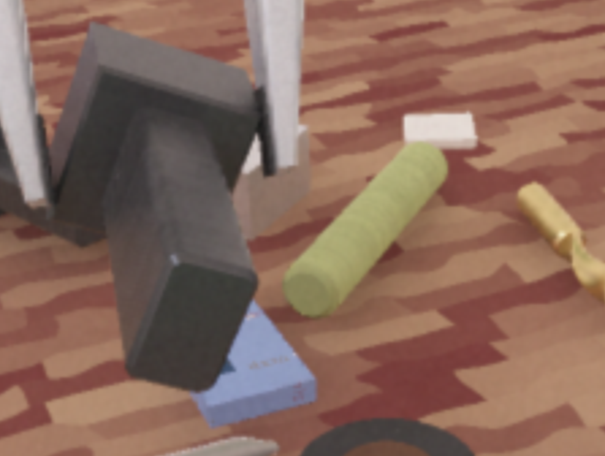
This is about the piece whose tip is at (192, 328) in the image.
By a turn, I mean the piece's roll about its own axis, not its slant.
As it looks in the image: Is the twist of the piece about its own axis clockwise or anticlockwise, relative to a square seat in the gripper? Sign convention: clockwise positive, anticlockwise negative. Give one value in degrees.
25
